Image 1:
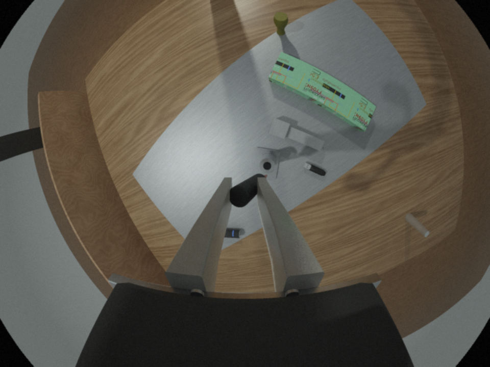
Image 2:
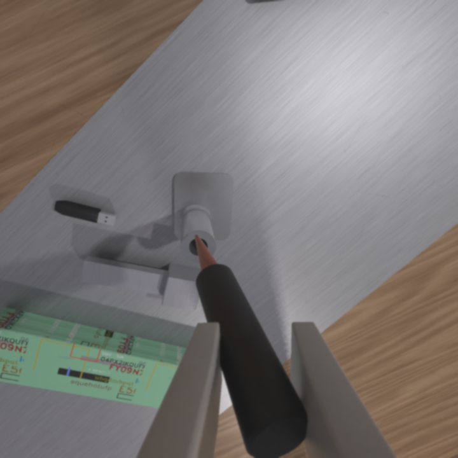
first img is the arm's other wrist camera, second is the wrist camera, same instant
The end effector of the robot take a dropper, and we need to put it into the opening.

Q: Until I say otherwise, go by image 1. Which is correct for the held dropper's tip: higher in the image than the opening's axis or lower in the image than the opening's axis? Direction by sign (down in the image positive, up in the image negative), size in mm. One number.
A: +11.3
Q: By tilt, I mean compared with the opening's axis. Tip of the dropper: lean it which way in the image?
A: Left
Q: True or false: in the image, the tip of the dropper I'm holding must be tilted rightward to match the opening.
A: False
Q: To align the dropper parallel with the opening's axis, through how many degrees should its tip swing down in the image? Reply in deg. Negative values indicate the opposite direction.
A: -6.5
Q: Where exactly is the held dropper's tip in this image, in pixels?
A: [266, 175]
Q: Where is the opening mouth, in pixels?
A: [267, 166]
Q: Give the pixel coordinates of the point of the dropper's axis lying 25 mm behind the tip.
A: [263, 178]
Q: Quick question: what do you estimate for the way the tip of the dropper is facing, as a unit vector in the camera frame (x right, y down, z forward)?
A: [0.31, -0.19, 0.93]
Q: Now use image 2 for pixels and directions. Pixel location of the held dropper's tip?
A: [196, 236]
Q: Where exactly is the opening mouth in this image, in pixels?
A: [198, 246]
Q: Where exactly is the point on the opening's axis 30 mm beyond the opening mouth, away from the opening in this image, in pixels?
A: [200, 267]
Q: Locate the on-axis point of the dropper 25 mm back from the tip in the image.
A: [205, 256]
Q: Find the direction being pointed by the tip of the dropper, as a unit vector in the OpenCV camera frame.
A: [-0.28, -0.41, 0.87]
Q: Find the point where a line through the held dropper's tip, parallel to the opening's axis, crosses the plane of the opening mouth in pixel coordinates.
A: [196, 230]
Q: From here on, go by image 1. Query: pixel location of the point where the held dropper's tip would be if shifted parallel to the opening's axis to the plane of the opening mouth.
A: [267, 173]
